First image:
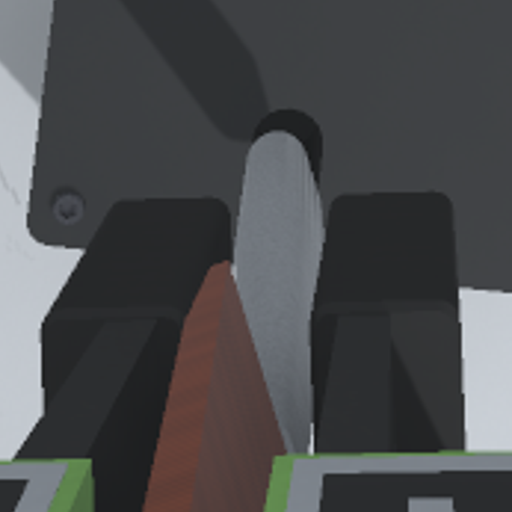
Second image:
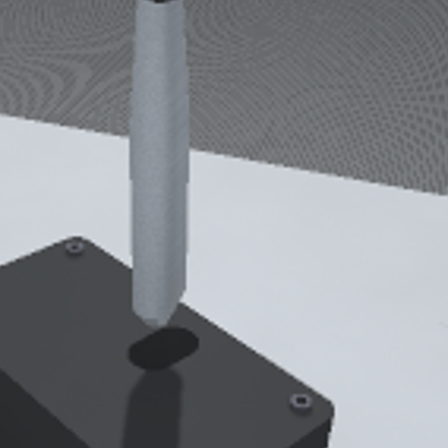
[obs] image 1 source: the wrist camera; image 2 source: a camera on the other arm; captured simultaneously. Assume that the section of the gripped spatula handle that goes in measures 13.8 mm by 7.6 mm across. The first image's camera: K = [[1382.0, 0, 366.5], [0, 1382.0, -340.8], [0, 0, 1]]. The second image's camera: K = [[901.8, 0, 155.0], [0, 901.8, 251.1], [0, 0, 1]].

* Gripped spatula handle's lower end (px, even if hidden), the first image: [284, 178]
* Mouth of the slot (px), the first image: [284, 168]
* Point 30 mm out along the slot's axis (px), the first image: [279, 254]
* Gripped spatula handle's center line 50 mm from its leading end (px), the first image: [279, 321]
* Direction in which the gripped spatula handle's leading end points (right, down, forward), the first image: [-0.05, 0.11, 0.99]
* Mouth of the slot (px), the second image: [163, 347]
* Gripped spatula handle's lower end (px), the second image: [159, 313]
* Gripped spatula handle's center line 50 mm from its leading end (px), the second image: [160, 67]
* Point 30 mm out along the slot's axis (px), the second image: [173, 216]
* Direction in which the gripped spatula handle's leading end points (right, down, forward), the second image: [0.00, 0.82, 0.58]
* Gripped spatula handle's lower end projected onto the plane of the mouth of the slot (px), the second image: [157, 351]
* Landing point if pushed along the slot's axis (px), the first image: [286, 154]
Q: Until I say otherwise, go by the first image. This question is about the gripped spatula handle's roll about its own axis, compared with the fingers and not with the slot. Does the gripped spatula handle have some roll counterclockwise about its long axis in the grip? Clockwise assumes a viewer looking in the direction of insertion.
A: Yes
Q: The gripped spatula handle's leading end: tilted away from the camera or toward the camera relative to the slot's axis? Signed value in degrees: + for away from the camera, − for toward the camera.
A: 4
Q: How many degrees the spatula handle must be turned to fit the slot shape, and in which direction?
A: 24° clockwise
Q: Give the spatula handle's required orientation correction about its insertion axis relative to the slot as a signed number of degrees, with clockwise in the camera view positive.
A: 24°
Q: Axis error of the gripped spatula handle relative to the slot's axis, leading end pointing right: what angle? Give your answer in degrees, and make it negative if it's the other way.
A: 0
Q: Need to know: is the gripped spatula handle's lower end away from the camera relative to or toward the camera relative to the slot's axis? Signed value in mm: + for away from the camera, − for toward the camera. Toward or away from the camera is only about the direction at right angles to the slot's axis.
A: -2
